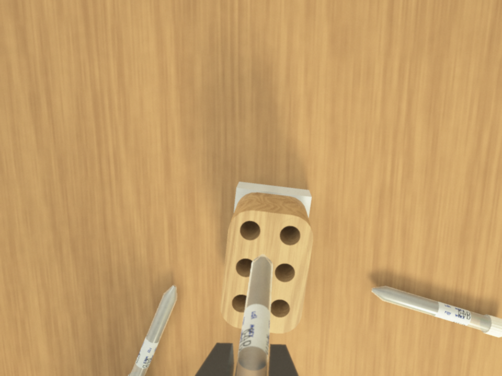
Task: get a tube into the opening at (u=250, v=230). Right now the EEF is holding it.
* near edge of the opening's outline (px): [251, 220]
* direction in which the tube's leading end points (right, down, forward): [0.08, -0.34, 0.94]
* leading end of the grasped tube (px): [263, 256]
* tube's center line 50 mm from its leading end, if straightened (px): [258, 316]
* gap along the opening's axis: 13.2 mm
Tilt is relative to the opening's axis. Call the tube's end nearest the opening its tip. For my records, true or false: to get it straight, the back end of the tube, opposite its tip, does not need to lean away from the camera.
True
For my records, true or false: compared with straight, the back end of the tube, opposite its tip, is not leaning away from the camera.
False
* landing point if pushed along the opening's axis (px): [263, 245]
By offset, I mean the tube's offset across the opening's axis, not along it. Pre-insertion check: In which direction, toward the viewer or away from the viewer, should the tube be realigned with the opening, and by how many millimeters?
Toward the viewer, 6.4 mm
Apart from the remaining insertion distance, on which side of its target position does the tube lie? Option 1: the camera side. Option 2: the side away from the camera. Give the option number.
2
